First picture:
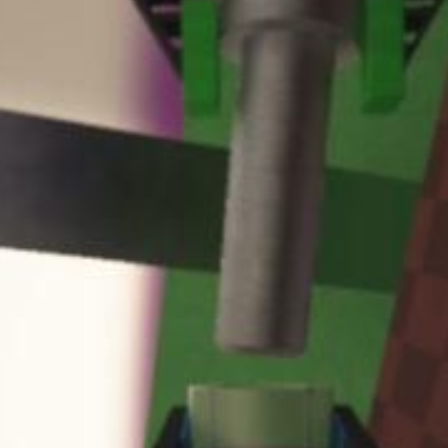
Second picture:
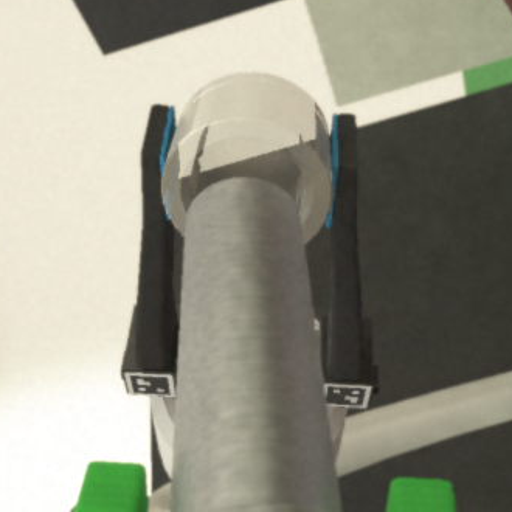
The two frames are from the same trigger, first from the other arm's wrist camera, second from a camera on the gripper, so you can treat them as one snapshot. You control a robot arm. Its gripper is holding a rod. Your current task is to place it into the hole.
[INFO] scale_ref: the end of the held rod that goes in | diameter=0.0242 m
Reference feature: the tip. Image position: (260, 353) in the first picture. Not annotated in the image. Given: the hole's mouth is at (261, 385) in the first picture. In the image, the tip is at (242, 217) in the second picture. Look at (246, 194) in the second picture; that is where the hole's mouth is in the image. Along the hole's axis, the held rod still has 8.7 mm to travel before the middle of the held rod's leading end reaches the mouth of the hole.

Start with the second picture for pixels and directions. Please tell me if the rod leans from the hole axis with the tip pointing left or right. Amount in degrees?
Left, 6.0 degrees
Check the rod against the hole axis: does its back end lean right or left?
Right
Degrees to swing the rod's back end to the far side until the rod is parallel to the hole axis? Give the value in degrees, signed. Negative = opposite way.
-3.2
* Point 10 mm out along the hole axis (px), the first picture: (260, 348)
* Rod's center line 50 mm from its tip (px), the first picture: (278, 157)
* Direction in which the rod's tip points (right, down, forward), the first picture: [-0.09, 0.99, 0.12]
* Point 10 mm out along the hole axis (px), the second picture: (243, 220)
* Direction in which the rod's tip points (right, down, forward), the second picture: [-0.06, -0.54, 0.84]
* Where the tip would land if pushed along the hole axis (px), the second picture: (245, 195)
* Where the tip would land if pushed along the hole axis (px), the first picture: (260, 386)
